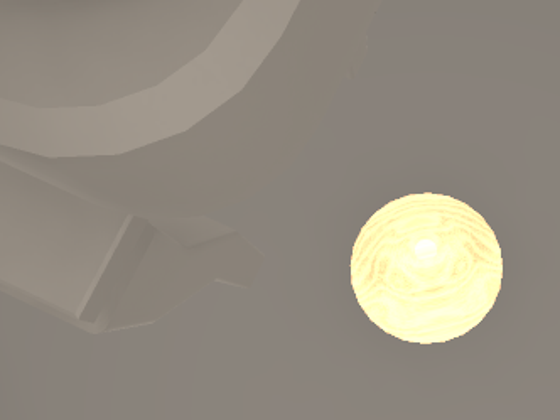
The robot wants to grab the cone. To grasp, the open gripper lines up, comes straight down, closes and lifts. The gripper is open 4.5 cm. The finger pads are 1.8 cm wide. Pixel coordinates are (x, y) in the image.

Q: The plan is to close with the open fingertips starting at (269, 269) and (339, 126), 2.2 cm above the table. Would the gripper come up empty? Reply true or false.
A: true
